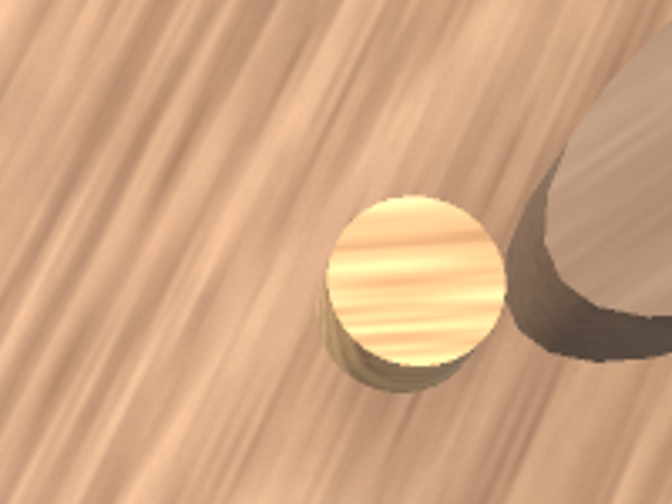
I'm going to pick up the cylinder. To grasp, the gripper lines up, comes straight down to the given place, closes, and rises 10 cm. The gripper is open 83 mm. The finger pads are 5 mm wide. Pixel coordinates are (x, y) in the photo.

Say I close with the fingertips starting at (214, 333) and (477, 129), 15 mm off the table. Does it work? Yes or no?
No
